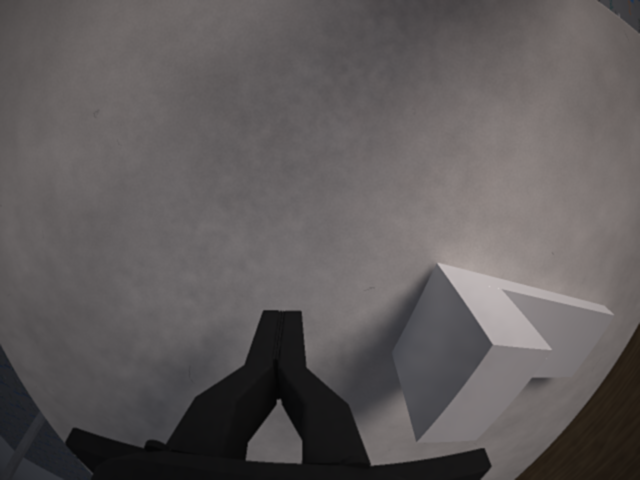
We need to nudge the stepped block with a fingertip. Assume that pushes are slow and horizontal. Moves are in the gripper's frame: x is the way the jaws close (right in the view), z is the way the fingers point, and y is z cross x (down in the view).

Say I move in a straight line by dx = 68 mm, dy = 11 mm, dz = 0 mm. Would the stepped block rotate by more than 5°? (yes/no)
no
